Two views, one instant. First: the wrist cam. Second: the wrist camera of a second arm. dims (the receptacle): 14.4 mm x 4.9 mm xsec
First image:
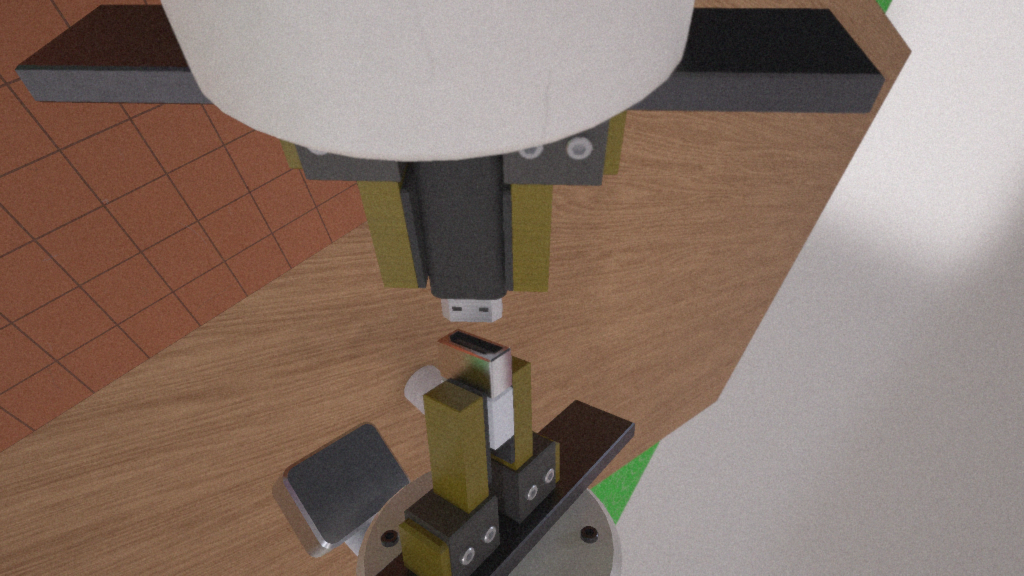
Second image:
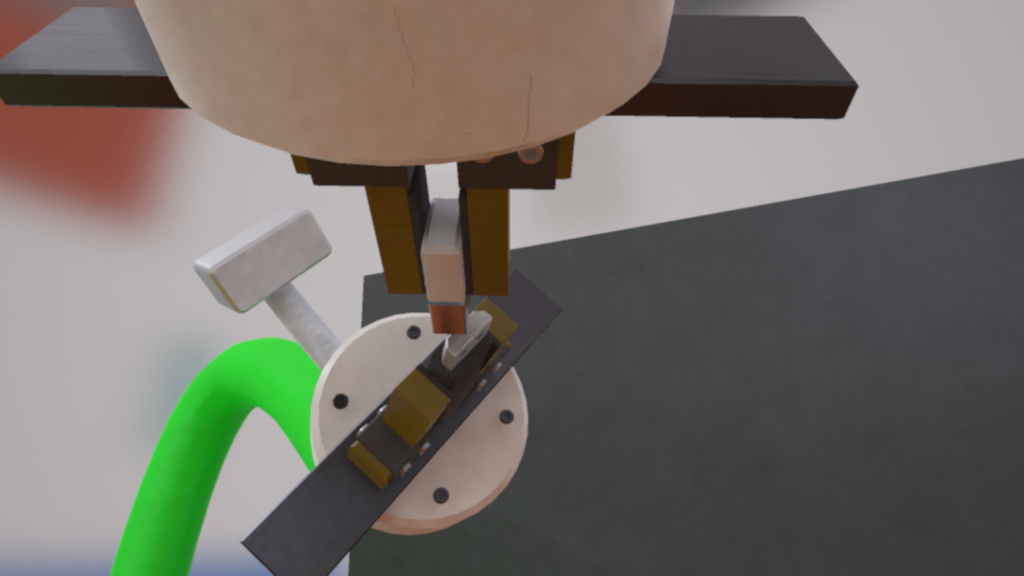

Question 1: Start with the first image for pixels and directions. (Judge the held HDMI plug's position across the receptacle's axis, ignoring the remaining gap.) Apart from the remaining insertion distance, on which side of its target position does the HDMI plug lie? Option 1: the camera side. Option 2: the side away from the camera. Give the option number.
2

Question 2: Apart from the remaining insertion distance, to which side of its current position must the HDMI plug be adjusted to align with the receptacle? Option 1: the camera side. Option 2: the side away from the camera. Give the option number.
1

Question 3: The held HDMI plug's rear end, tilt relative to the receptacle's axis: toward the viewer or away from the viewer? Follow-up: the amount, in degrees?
Toward, 17°

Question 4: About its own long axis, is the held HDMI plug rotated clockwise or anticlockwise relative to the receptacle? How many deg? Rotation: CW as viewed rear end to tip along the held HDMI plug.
Anticlockwise, 35°

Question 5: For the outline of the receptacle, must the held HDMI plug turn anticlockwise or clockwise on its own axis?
Clockwise

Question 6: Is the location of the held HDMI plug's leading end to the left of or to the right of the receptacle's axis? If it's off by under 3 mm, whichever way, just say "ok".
ok
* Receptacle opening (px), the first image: (473, 343)
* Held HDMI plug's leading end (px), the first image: (472, 316)
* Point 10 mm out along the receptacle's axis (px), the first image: (470, 305)
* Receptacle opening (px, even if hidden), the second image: (453, 306)
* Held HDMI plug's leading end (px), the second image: (467, 330)
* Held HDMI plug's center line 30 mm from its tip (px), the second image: (451, 379)
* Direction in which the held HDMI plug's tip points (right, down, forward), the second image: [0.21, -0.52, -0.83]
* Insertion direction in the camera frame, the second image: [0.00, -0.69, -0.72]
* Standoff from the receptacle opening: 0.51 cm
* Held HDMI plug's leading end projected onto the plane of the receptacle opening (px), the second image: (466, 315)
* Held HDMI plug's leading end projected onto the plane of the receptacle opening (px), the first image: (473, 334)
